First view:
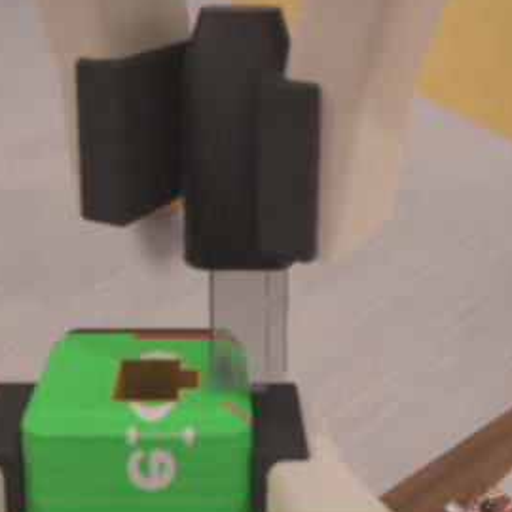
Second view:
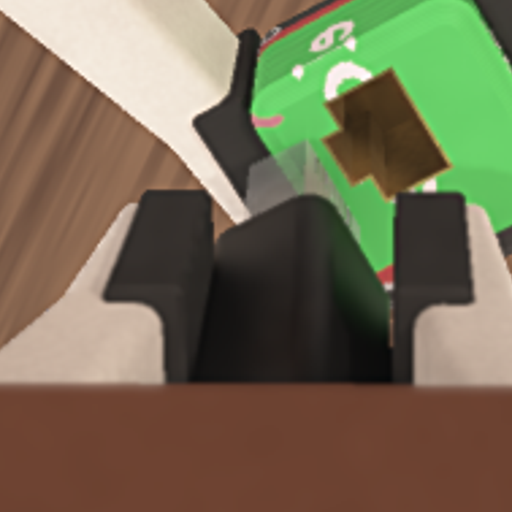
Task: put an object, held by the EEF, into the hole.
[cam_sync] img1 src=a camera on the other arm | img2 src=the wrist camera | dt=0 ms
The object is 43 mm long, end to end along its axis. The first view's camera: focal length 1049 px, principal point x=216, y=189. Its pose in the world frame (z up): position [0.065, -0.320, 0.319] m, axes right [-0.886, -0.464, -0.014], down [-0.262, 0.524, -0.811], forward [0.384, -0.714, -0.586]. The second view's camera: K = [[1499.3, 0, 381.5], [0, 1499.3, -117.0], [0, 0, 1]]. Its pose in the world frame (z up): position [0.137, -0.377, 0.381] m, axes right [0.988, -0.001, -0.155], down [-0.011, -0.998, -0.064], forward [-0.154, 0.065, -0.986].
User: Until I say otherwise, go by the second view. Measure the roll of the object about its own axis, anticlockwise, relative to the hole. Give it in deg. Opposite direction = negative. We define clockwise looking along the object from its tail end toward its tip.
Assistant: -2
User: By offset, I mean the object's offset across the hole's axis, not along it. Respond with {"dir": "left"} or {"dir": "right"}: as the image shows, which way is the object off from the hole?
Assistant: {"dir": "left"}
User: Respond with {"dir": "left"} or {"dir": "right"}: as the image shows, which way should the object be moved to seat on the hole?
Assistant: {"dir": "right"}
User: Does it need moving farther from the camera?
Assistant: No.
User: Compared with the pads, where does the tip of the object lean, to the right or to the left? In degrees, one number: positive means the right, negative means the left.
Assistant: -2
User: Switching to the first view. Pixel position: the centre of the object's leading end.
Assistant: x=239, y=373
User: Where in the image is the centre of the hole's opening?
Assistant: x=148, y=379
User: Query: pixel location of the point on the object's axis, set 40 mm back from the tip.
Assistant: x=240, y=37
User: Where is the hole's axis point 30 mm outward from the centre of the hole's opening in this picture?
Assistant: x=144, y=129
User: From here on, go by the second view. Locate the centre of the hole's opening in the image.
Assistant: x=388, y=135
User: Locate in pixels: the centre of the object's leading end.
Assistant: x=305, y=196
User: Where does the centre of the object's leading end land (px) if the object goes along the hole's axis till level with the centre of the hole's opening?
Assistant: x=305, y=195
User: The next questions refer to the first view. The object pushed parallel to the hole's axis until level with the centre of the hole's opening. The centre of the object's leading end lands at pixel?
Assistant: x=239, y=374
